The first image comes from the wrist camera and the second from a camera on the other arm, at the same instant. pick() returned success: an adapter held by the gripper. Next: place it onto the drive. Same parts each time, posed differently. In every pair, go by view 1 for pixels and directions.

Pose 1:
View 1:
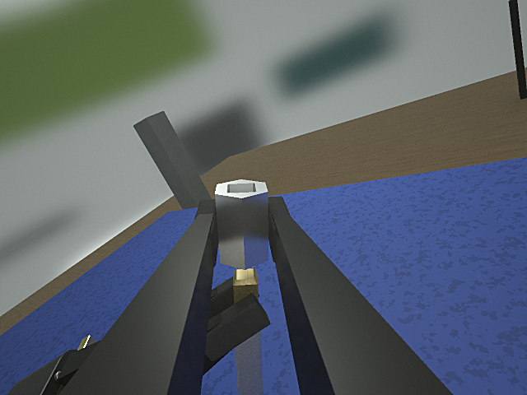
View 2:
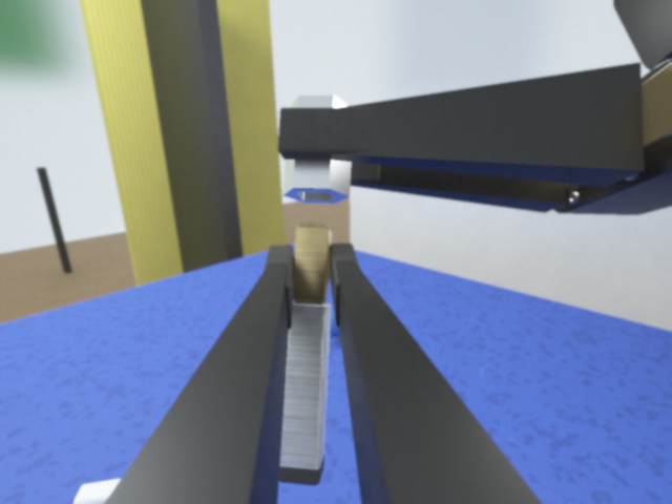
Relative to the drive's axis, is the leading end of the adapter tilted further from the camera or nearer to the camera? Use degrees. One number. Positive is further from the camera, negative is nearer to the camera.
0.0

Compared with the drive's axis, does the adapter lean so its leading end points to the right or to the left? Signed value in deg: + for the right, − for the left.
0.0

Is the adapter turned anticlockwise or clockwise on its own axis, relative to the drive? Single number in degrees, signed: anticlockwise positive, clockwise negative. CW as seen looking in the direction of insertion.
0.0

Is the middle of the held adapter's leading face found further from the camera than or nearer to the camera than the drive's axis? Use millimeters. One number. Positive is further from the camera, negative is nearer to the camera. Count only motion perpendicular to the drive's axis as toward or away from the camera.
0

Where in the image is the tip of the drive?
(245, 273)

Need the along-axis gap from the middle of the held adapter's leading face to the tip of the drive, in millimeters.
11

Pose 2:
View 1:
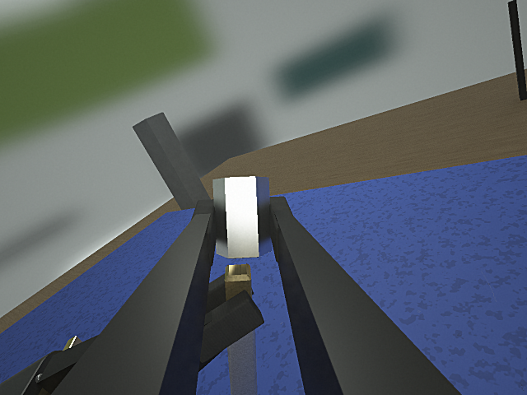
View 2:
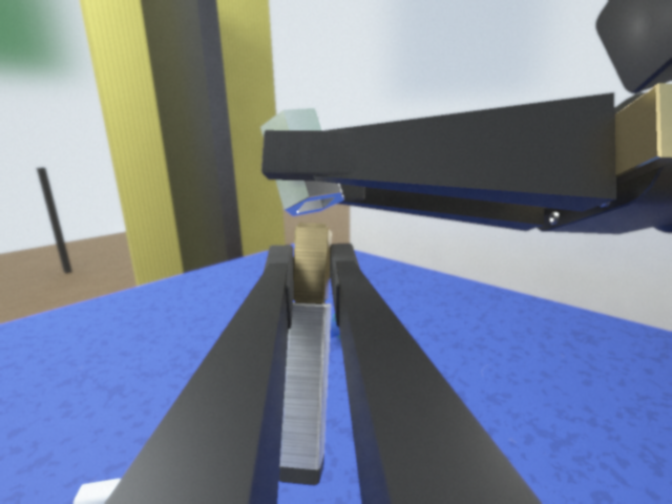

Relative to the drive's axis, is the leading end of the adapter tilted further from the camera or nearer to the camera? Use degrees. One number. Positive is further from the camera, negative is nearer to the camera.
-19.2

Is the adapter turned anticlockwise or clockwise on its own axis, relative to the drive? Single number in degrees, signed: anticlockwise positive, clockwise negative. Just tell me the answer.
+28.4

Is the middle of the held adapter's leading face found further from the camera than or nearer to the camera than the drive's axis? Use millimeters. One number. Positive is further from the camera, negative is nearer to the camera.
0

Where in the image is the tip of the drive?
(237, 269)

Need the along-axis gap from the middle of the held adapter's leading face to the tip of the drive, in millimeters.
9

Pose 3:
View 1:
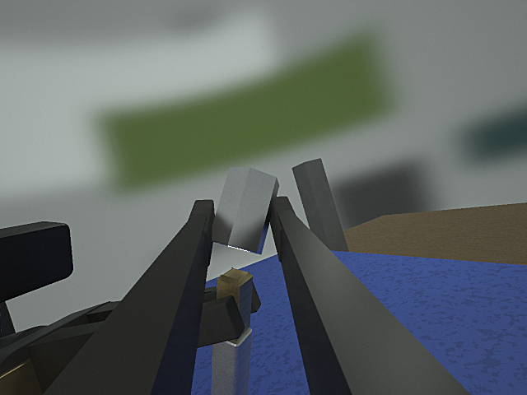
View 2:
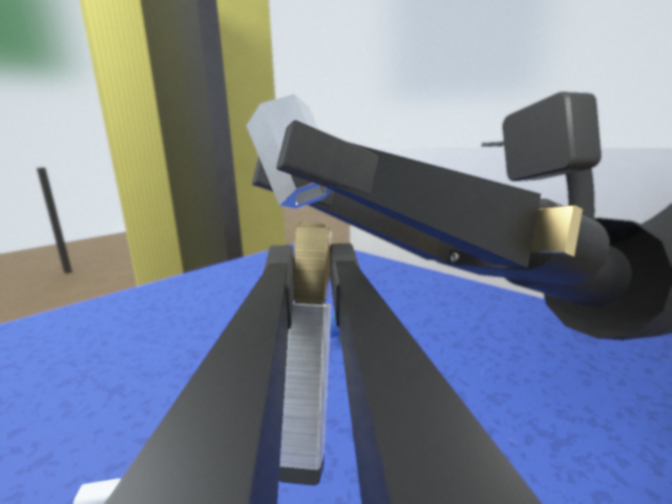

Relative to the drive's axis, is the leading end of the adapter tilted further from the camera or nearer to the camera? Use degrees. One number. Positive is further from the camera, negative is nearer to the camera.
-22.1

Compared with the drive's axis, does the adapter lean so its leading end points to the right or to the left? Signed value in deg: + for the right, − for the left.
-13.3

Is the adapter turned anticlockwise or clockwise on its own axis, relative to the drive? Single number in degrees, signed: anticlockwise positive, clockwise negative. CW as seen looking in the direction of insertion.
+14.1

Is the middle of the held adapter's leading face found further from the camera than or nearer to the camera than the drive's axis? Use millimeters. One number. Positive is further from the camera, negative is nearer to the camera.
+2

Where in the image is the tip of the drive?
(235, 273)

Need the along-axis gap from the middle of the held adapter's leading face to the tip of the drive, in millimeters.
12

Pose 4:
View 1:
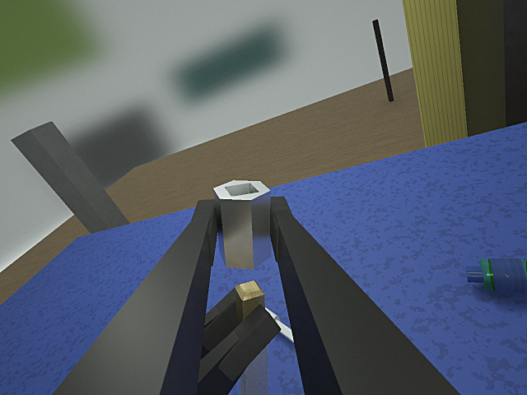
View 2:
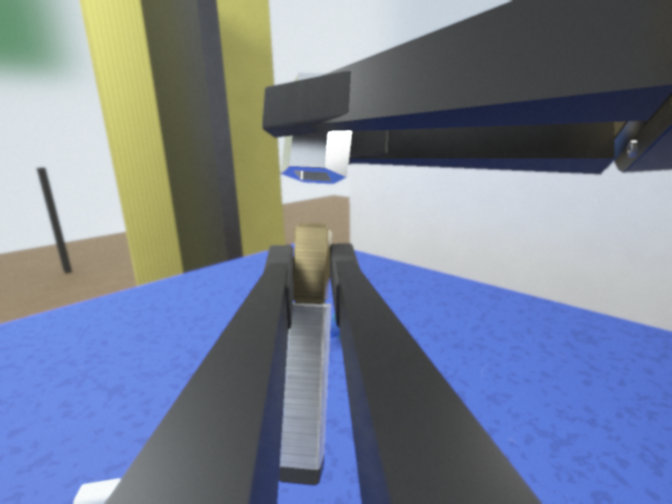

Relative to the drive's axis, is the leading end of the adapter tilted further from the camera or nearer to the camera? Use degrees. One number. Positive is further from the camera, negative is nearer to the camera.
+3.0

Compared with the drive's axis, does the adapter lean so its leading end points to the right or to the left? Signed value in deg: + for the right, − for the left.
+0.4

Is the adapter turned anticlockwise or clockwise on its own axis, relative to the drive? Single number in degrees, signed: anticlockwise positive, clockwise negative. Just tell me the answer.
-2.1

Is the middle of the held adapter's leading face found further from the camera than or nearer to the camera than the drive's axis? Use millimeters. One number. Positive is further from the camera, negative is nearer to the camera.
+1

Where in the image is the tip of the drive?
(249, 287)

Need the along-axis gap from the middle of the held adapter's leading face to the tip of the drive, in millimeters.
19

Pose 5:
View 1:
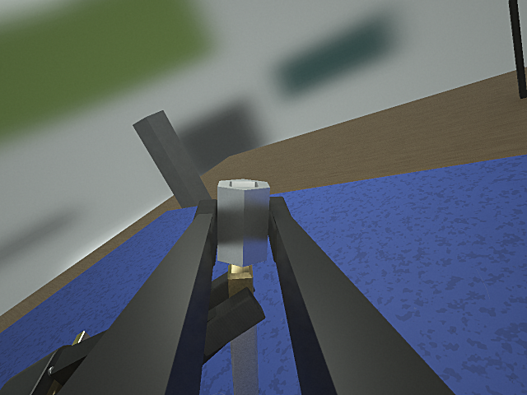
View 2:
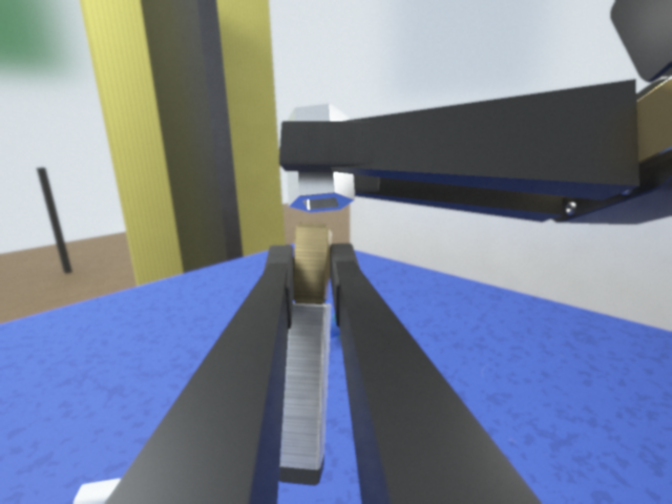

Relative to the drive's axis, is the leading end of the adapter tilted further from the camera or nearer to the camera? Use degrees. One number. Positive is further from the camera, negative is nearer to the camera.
-6.8

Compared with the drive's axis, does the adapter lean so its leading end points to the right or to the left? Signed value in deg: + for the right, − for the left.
-3.6

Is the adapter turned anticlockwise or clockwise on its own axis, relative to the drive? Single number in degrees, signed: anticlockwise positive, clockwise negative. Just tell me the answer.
0.0

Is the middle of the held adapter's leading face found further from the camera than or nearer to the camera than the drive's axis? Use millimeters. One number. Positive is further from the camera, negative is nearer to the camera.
-2

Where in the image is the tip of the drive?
(240, 267)

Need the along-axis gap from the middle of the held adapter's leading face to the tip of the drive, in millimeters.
9
